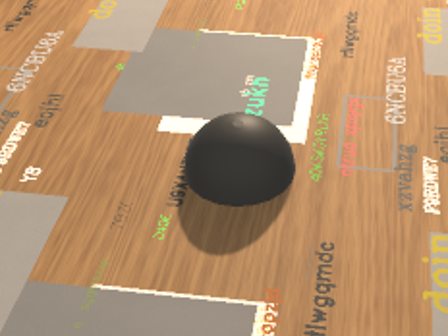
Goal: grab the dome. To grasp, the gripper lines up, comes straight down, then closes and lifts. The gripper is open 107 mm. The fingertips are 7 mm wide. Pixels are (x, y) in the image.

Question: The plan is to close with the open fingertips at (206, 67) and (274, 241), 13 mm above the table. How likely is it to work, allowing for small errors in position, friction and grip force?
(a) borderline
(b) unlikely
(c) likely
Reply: a
